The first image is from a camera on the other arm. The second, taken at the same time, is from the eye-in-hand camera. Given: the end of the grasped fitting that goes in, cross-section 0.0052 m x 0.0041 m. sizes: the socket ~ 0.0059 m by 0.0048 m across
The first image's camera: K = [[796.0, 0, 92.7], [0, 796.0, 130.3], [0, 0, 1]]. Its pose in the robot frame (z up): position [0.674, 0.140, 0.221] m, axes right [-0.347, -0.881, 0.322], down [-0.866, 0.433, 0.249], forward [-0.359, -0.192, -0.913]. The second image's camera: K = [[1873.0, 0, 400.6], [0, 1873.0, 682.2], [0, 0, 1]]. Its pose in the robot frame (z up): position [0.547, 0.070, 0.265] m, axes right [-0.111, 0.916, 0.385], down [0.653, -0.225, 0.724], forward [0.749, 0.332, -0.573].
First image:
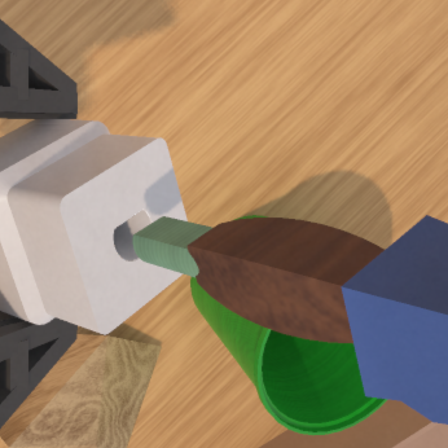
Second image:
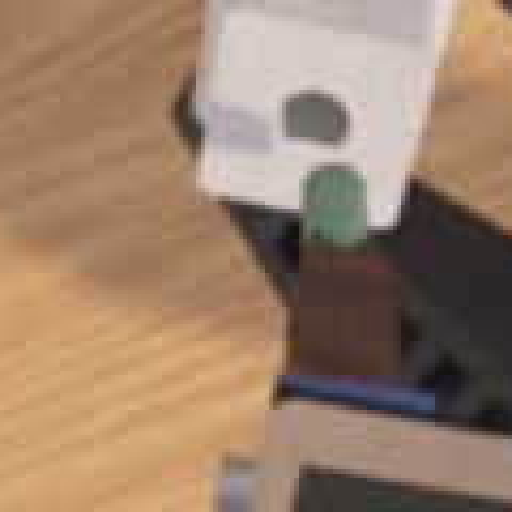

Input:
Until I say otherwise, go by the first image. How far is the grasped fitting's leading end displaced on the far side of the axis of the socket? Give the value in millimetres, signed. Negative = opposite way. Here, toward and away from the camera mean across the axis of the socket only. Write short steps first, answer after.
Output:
The first image: tip at [151, 237], socket at [133, 233]
The second image: tip at [334, 188], socket at [313, 124]
Let g be the gap along the axis, d the offset away from the first image's camera, and s the offset downward in the first image
s ≈ 0.0 mm
In the first image it looks 1.8 mm out along the axis: 0.71 g + 0.71 d = 1.8
In the second image it looks 4.6 mm out along the axis: 0.54 g - 0.56 d - 0.63 s = 4.6
Solving: g = 5.5 mm, d = -2.9 mm
Answer: -2.9

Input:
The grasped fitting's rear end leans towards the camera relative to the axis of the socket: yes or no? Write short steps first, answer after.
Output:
Tip at [151, 237]
30 mm back along its center line: [420, 309]
If it were straight, that would be at [438, 297]
The difference has a component of 14.0 px towards the camera
At about 6.24 px/mm, that's 14.0 / 6.24 = 2.2 mm
Its rear end leans asin(2.2 / 30) = 4° that way, so its tip points away from the camera
Answer: yes

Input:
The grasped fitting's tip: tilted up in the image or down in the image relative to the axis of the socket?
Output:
up

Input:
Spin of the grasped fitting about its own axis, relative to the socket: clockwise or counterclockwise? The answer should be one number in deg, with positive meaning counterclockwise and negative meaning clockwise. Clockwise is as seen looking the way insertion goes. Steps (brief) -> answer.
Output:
Across its tip, its midline runs from [146, 220] to [156, 254]
Matched to the socket, that would run from [146, 220] to [156, 254]
So it's rolled about 0°
Answer: 0
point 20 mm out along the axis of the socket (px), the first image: [285, 265]
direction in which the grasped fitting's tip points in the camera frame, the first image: [-0.59, -0.07, 0.80]
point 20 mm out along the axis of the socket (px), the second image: [296, 276]
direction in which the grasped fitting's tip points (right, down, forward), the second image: [-0.05, -0.77, 0.63]
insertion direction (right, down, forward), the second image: [0.03, -0.75, 0.66]
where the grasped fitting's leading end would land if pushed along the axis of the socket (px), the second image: [337, 148]
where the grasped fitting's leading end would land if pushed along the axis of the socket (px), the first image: [114, 230]

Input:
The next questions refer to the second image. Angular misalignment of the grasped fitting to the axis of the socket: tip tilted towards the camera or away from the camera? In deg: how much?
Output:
towards, 1°
